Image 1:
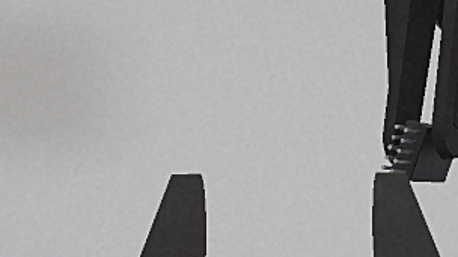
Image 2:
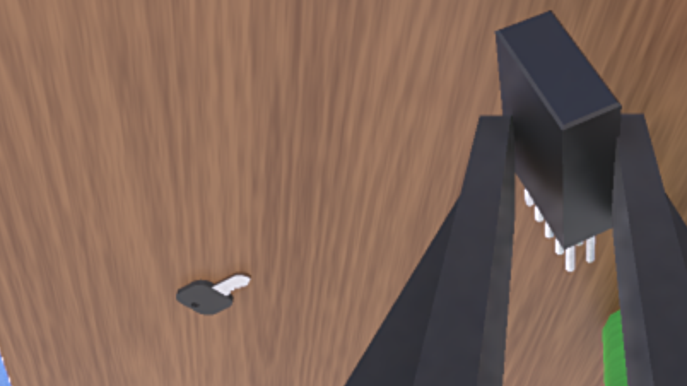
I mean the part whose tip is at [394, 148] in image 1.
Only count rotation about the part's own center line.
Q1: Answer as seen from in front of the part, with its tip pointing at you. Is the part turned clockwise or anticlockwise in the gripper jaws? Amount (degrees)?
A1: 27 deg clockwise
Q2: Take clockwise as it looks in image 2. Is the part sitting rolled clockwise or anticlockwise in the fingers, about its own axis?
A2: Anticlockwise
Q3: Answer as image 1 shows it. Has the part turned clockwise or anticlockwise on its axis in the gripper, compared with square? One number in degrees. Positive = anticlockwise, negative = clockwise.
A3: -27
